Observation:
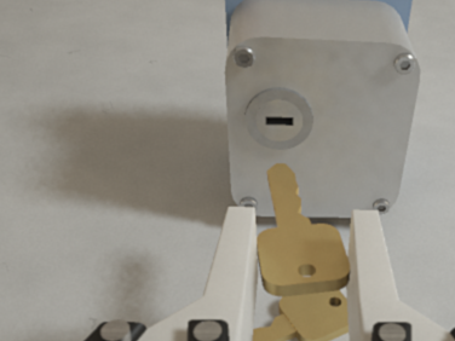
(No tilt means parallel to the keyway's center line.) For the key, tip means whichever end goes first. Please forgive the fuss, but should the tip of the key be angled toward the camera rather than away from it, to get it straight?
Yes
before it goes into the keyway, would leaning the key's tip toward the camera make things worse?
no
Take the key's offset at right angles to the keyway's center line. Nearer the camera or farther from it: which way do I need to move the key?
Nearer the camera.
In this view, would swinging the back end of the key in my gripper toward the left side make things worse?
No
